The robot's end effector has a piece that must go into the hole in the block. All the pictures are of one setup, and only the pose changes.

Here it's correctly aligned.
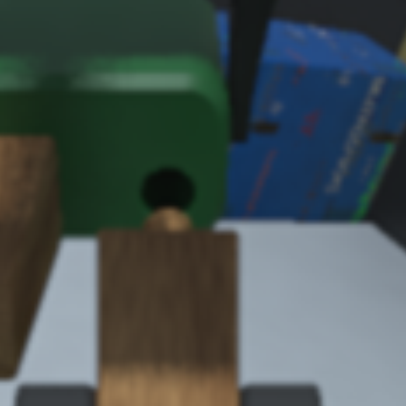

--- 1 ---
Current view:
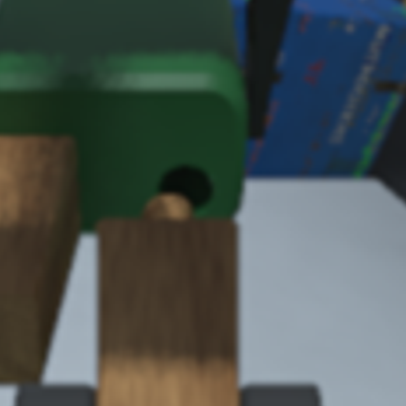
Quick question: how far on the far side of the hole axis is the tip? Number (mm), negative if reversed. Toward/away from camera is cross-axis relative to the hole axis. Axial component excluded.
-4.7

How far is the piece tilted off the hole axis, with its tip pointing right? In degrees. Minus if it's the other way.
0

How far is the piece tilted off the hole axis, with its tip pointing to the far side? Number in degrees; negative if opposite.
0

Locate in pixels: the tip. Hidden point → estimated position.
(167, 219)

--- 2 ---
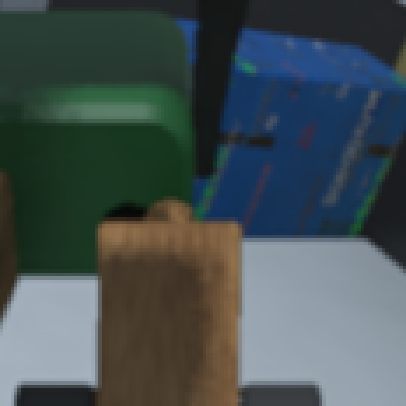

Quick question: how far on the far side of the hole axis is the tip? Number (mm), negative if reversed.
-2.6

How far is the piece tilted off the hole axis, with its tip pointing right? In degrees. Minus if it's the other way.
0

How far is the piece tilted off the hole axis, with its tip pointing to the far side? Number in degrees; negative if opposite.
-2

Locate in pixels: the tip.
(170, 224)

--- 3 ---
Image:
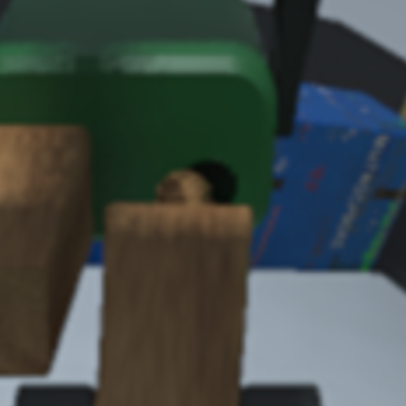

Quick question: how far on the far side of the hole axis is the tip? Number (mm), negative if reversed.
-0.4

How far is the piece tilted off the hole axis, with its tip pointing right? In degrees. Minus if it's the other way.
+3

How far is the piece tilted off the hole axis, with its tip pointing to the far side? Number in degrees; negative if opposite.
-10

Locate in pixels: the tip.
(183, 195)

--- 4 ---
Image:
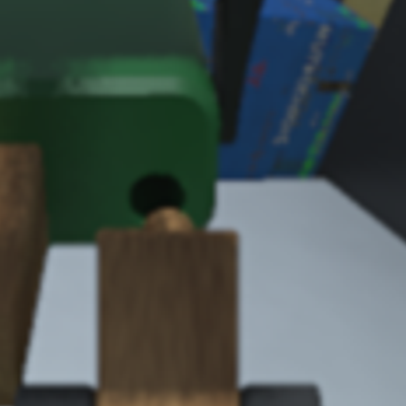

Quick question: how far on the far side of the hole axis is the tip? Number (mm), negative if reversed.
+0.8

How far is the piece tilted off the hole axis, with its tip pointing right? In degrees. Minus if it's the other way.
+3

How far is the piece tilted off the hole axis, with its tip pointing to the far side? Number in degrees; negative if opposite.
+3

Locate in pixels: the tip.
(168, 234)

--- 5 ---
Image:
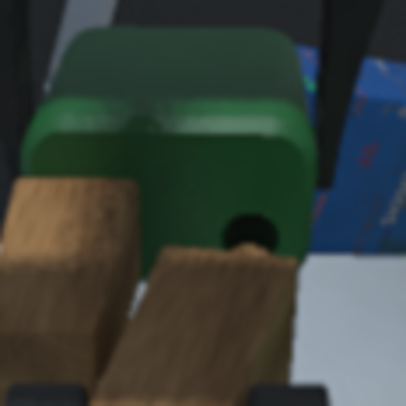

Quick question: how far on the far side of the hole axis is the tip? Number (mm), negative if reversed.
+1.5

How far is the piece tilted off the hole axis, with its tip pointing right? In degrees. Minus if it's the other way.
+10

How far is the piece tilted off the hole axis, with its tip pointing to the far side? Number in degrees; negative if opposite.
+5

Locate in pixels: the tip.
(249, 270)
